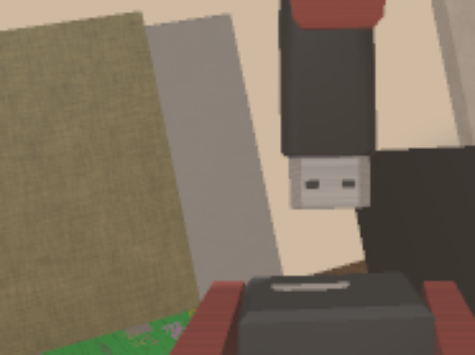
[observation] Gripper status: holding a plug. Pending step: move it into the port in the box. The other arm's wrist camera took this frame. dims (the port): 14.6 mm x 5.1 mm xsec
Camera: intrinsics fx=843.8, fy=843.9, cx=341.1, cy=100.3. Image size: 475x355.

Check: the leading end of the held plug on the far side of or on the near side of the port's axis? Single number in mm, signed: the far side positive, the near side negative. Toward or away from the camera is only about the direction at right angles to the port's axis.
-11.5
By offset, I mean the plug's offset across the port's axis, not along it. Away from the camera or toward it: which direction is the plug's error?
Toward the camera.
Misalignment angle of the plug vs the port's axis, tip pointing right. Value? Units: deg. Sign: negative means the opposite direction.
0
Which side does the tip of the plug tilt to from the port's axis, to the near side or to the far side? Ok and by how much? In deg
0°
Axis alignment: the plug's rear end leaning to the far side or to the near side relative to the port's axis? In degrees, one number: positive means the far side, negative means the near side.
0
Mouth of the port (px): (311, 286)
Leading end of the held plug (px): (330, 207)
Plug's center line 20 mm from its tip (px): (327, 92)
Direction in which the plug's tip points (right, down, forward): [0.02, 1.00, 0.00]
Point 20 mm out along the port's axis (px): (309, 179)
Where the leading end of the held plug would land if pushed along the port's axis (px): (331, 300)
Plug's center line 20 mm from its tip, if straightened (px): (327, 92)
